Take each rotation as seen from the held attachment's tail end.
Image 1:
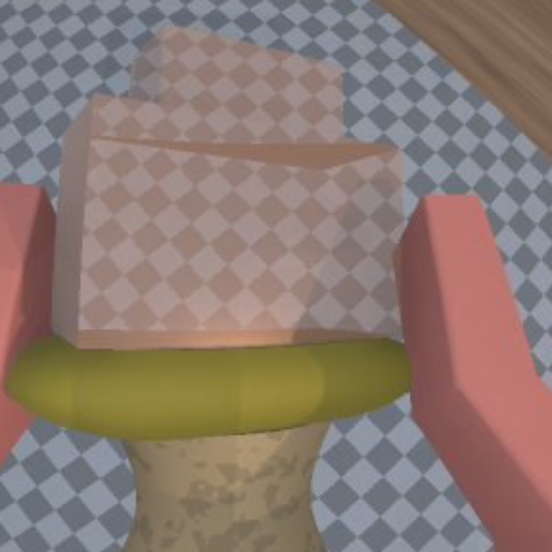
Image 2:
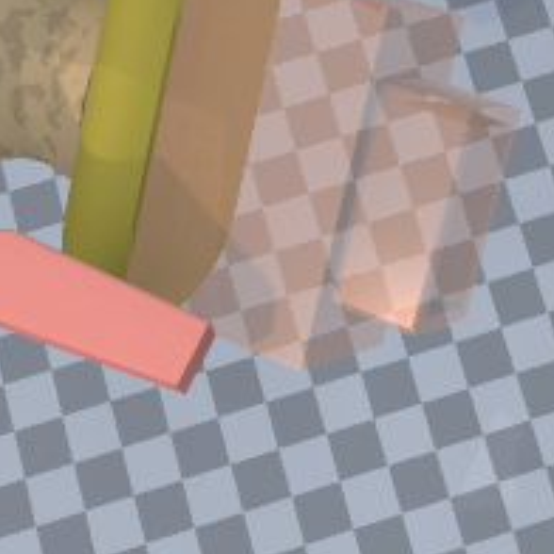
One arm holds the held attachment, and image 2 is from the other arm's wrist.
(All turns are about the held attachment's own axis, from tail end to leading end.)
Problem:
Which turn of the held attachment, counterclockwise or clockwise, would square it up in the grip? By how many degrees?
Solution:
counterclockwise, 27°

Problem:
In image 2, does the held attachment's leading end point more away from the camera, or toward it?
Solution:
toward
